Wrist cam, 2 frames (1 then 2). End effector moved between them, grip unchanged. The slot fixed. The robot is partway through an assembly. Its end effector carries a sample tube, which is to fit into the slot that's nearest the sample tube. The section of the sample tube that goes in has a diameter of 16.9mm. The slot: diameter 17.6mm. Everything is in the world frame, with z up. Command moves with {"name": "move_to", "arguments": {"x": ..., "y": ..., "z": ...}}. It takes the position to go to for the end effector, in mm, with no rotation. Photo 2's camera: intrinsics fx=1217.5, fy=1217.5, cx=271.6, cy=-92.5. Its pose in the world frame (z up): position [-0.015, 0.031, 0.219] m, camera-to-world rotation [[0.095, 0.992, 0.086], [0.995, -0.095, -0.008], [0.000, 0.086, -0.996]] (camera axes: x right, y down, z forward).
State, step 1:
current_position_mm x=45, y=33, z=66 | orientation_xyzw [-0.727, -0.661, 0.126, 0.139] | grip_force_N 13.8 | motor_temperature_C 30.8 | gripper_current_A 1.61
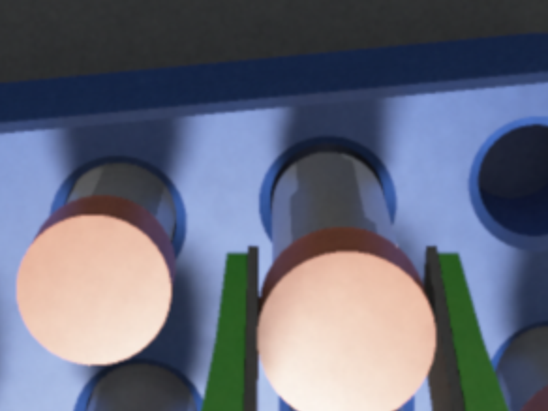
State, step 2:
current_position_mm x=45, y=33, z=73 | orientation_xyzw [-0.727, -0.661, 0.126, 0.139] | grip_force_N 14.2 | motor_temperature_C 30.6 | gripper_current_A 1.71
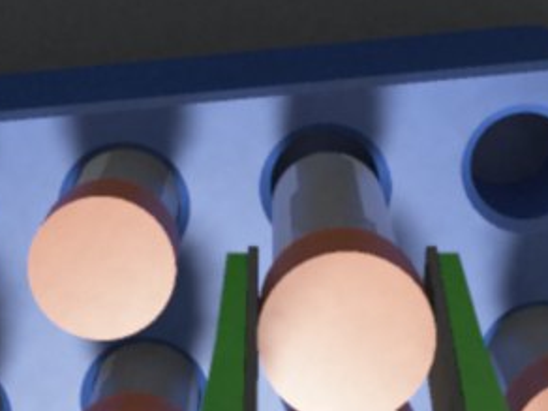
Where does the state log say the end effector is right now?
x=45, y=33, z=73
